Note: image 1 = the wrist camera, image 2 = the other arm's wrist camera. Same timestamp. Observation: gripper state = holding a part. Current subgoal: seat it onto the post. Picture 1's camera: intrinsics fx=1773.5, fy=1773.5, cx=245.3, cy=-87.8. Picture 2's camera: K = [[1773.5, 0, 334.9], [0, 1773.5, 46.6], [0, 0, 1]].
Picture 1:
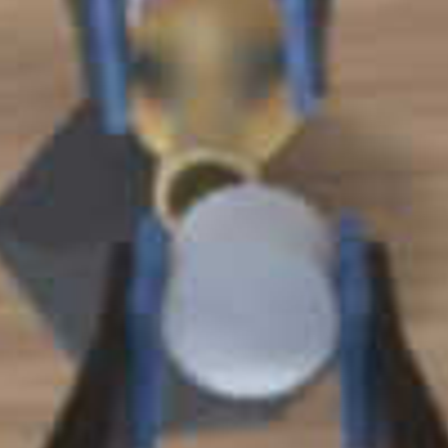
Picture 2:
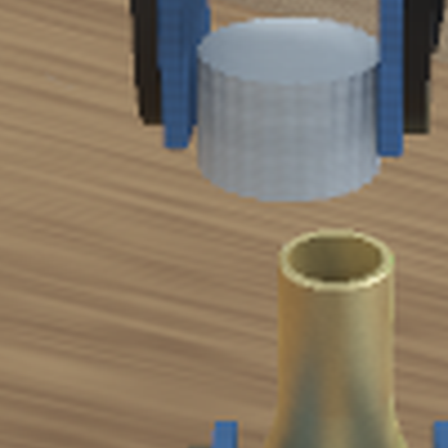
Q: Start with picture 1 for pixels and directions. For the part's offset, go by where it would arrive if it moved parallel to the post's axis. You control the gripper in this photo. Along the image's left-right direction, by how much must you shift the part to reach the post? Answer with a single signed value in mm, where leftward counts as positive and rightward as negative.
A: +4.8 mm
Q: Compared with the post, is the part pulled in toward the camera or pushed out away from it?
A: Pushed out
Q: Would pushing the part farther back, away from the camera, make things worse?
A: Yes
